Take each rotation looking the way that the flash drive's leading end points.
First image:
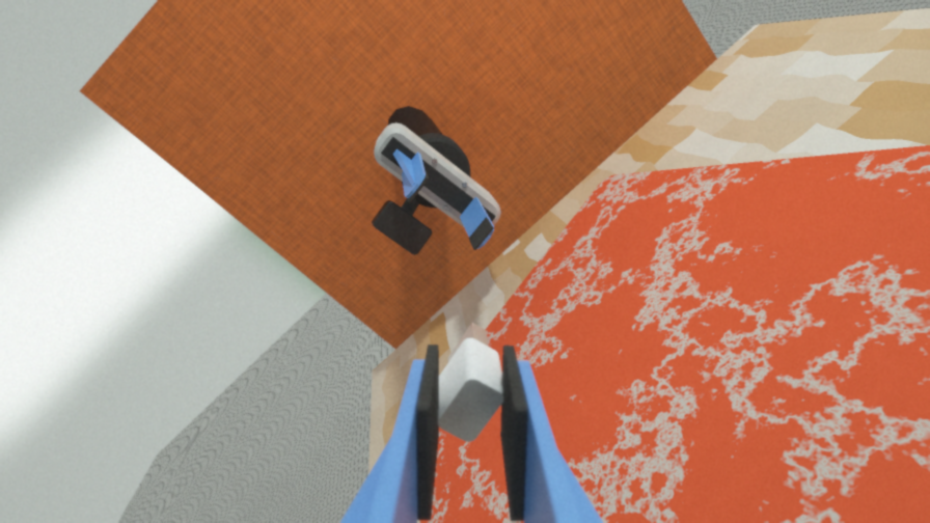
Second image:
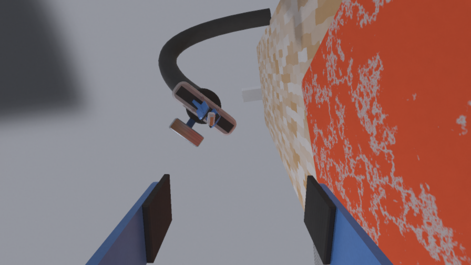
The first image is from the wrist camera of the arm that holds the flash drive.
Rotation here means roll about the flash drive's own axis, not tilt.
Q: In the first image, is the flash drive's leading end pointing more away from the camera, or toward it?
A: Away

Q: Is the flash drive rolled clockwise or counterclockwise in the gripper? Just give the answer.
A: Clockwise

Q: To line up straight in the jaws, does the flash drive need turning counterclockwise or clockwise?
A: Counterclockwise
